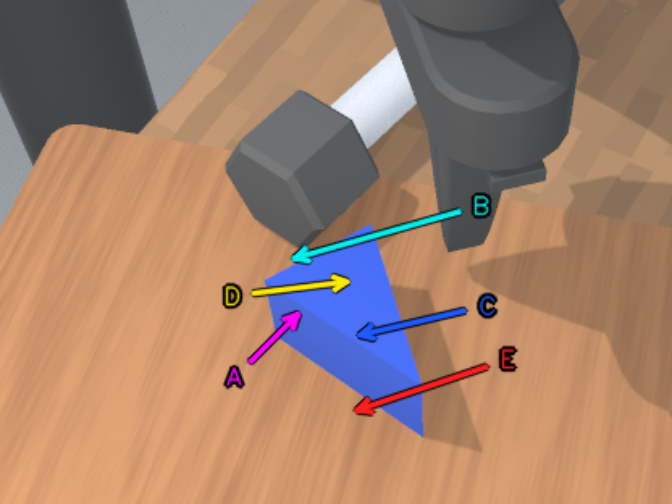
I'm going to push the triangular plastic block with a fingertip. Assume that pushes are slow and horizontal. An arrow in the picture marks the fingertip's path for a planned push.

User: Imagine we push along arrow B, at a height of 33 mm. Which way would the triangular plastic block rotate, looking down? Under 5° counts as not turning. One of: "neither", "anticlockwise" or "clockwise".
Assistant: anticlockwise
